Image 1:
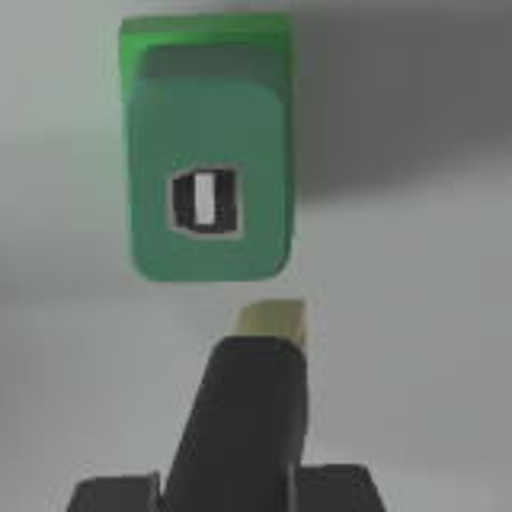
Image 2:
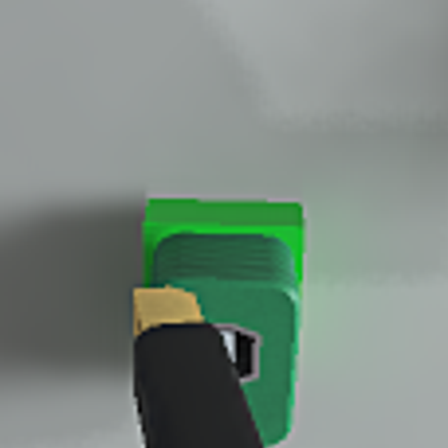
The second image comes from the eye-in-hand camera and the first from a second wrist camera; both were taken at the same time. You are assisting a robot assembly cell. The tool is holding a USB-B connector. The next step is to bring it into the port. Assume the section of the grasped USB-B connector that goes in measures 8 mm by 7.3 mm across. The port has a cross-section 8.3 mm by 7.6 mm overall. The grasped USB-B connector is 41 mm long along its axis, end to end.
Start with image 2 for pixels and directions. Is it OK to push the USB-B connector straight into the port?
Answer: Not yet. Swing the USB-B connector's rear end 10° to the left, pivoting on its tip. Move the USB-B connector 8 mm to the right and 12 mm further from the camera. Then push it straight in.
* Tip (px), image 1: x=275, y=329
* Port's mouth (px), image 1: x=204, y=201
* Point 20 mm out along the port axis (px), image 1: x=201, y=278
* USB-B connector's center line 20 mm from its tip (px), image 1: x=249, y=428
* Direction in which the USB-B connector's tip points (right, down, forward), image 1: [0.17, -0.23, 0.96]
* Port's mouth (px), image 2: x=225, y=355
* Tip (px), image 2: x=164, y=315
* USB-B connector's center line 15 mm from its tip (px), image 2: x=182, y=380
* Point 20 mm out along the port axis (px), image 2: x=226, y=438
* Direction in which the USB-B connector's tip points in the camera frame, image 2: [-0.17, -0.25, 0.95]
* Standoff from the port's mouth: 10 mm
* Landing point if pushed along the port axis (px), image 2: x=167, y=277
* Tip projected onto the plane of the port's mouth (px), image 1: x=271, y=286
